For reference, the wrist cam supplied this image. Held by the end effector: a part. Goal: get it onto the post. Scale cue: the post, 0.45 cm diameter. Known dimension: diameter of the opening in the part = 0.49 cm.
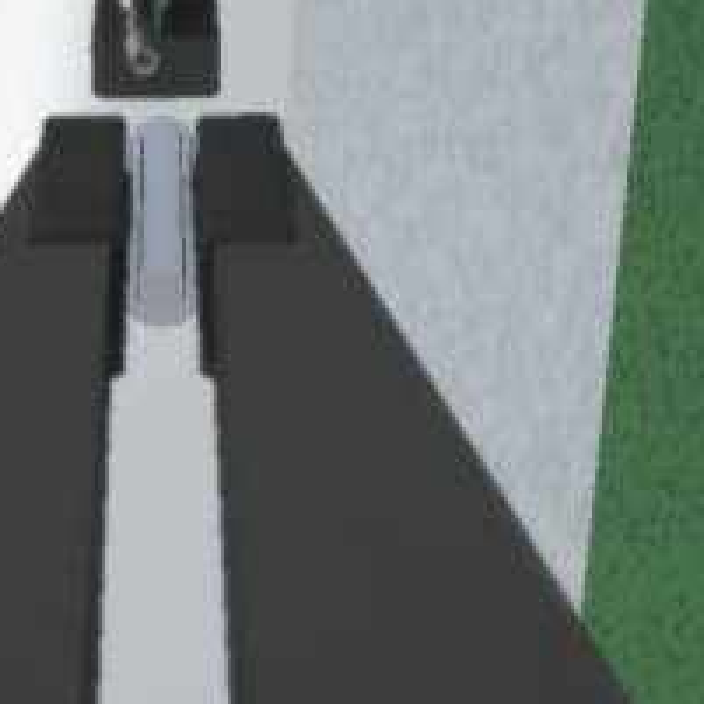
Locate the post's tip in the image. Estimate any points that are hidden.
[143, 61]

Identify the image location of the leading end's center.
[161, 142]

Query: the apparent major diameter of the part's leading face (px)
63 px

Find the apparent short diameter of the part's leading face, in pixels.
55 px

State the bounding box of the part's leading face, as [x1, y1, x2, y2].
[129, 114, 192, 169]

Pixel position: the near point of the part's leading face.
[161, 114]

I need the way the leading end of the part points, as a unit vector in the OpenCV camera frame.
[0.00, -0.56, 0.83]

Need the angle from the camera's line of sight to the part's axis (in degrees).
30°

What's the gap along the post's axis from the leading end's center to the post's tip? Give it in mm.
15.7 mm

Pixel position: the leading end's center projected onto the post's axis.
[142, 121]

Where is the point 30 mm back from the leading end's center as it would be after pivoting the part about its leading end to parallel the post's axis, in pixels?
[161, 289]

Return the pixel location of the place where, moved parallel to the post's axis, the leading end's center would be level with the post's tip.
[161, 80]

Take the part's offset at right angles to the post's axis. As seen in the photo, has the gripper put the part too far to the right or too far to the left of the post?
It has put it too far to the right.

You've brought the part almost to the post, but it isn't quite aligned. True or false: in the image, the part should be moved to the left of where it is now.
True

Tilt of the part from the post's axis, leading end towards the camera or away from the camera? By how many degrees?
0°

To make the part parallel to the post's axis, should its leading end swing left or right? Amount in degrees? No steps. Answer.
0°

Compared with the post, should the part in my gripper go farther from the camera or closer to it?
It should go closer to the camera.
